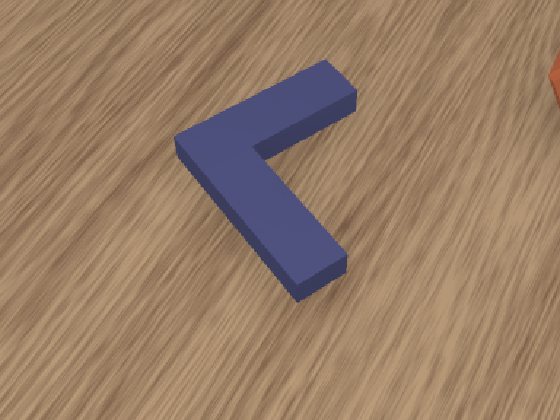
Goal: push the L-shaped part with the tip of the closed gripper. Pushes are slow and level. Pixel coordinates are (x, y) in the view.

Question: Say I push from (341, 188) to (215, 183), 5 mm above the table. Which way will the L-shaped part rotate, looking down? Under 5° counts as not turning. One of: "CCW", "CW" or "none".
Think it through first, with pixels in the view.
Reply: In the view, it goes mostly left.
The center of mass is at (270, 165).
The push's line passes below the center of mass.
Pushing left, below the center of mass, turns it clockwise.
Answer: CW
